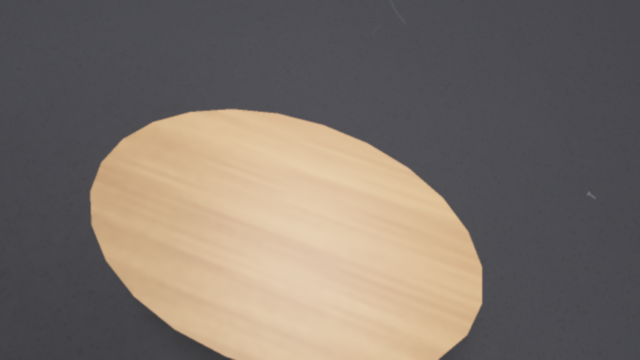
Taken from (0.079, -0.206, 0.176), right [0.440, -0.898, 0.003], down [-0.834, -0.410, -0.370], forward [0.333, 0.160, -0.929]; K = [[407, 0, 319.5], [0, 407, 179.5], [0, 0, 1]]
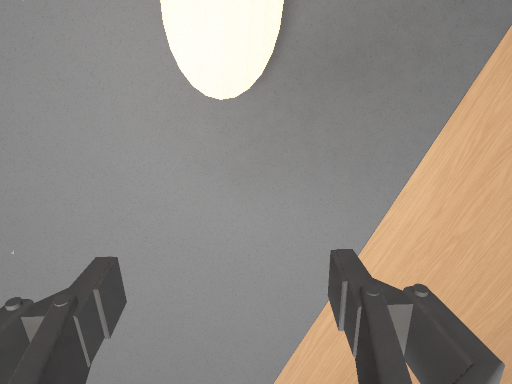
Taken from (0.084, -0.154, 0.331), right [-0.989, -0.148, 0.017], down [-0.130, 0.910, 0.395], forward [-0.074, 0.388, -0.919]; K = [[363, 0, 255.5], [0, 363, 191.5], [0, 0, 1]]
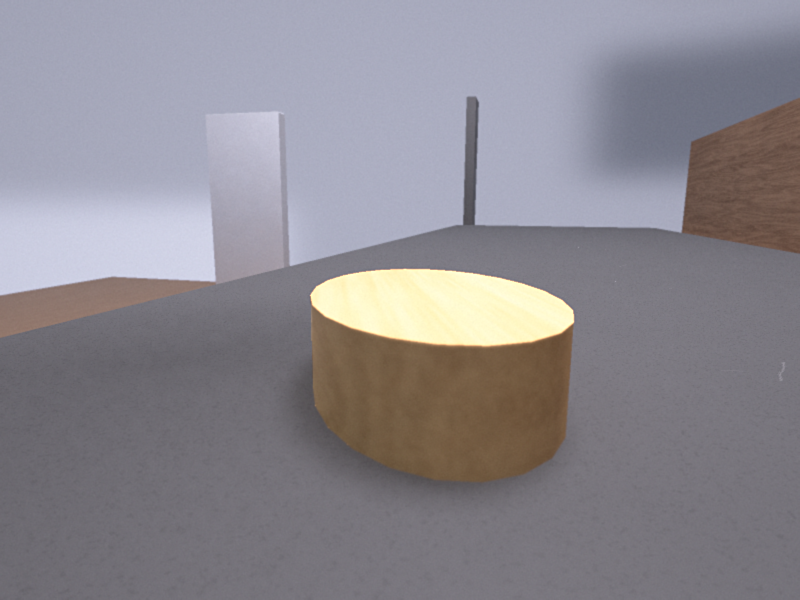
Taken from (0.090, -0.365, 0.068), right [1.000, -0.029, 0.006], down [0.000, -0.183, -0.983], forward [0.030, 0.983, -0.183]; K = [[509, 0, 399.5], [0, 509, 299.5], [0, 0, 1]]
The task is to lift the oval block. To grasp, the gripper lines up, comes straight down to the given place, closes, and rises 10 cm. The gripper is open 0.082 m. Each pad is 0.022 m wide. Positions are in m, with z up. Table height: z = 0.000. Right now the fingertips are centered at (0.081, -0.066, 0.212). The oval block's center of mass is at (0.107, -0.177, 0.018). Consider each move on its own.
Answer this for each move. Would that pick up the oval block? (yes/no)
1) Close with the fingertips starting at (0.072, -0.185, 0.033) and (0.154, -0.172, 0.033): no
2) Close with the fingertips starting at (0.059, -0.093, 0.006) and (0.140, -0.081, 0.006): no
